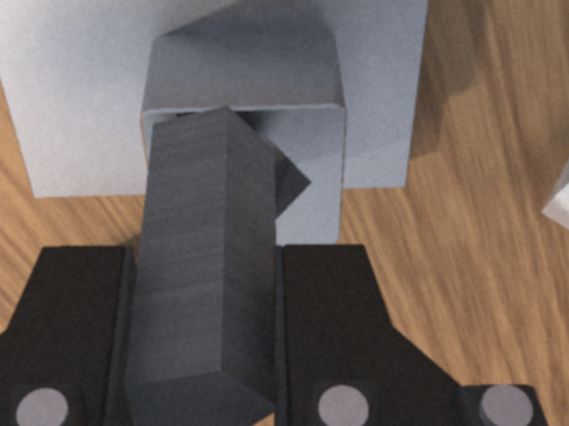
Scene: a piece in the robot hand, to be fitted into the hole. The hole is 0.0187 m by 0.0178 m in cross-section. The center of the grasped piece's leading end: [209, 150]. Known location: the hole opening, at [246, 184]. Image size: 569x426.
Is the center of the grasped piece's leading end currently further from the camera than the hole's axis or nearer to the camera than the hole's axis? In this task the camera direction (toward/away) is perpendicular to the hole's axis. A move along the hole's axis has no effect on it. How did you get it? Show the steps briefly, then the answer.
Tip at [209, 150], hole at [246, 184]
Gap along the axis ≈ 2.8 mm
Pushed straight in, it lands at [209, 138]
Its miss has a component of 45.2 px nearer to the camera
Scale that way ≈ 5.24 px/mm
Offset = 45.2 / 5.24 = 8.6 mm
So: nearer
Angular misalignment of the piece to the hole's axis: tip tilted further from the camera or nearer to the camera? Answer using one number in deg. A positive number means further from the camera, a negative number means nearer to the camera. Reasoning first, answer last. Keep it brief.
If it were straight, the piece would be seen about 39° from end-on
It's seen about 46° from end-on
Its rear end leans 46 - 39 = 7° further from the camera, so its tip points nearer to the camera
So: -7
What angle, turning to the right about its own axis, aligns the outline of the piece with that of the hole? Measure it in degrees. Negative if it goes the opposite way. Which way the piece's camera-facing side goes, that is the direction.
-2
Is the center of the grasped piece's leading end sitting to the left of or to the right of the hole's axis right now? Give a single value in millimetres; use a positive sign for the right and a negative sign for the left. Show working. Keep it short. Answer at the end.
Tip at [209, 150], hole at [246, 184]
Gap along the axis ≈ 2.8 mm
Pushed straight in, it lands at [209, 138]
Its miss has a component of 37.9 px to the left
Scale that way ≈ 6.85 px/mm
Offset = 37.9 / 6.85 = 5.5 mm
So: -5.5
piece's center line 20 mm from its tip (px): [204, 267]
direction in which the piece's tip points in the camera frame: [-0.02, -0.75, 0.66]
